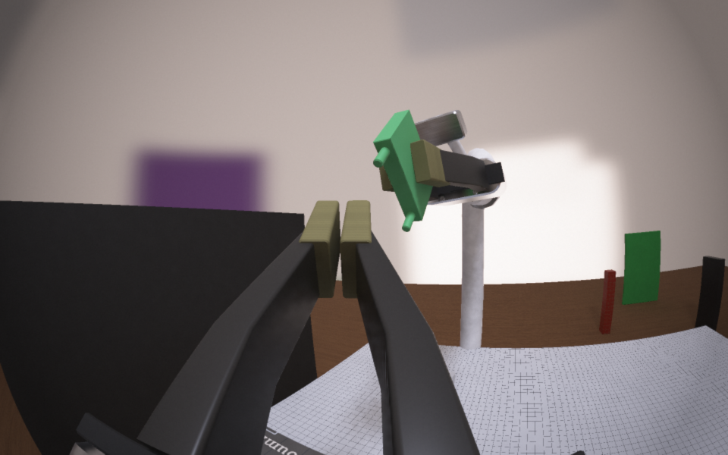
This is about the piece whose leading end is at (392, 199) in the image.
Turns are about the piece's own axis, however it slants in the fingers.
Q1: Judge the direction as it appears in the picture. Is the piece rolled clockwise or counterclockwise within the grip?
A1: Clockwise

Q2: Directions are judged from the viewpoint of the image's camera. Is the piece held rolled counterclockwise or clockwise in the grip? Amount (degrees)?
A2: 6.2° clockwise

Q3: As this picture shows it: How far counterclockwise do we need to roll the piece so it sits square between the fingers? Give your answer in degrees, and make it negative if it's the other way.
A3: 6.2

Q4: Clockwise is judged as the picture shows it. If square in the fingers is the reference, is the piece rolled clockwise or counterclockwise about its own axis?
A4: Clockwise
